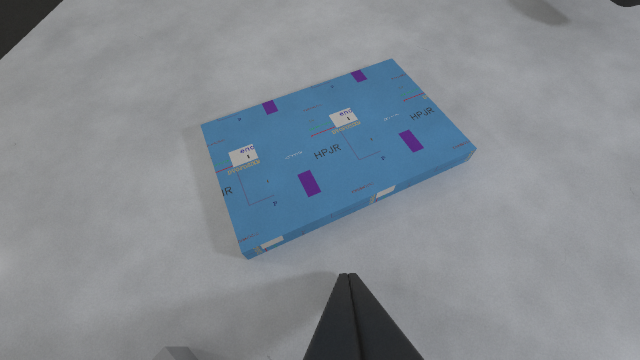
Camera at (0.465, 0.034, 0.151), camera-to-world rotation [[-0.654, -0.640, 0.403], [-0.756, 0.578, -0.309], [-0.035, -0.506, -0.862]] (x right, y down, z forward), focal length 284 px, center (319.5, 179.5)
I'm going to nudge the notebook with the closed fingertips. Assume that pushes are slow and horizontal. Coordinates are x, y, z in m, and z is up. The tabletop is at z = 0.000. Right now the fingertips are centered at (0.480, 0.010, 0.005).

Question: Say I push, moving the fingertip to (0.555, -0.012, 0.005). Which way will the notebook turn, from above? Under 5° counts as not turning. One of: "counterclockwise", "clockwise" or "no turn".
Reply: clockwise

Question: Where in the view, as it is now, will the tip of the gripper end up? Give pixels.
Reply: (288, 163)

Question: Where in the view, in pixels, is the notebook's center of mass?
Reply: (331, 142)

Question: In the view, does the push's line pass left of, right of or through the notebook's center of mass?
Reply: Left of it

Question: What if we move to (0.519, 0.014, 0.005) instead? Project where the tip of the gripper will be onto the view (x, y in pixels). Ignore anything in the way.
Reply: (291, 229)

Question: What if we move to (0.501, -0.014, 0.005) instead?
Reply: (352, 222)

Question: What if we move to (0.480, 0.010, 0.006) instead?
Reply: (347, 280)
